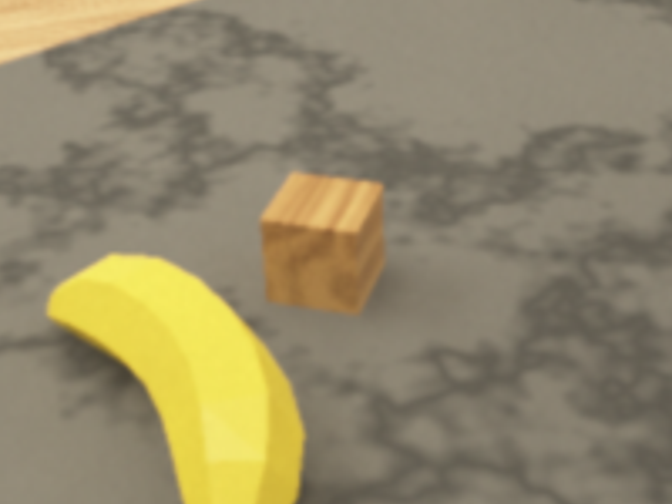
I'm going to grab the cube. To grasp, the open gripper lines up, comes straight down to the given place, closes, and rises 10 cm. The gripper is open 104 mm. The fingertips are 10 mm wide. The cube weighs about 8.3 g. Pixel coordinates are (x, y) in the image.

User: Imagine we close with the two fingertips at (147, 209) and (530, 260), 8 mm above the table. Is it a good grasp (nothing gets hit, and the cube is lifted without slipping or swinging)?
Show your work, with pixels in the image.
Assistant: Way in: clear.
The fingers overlap it by 16 mm from their tips.
Width at the pads: 23 mm
Once gripped, the pads press on it head-on.
Weight: about 8.3 g
Center of mass: (325, 242), 11 mm horizontally from the middle of where it's gripped
The pads can hold that.
Answer: Yes.
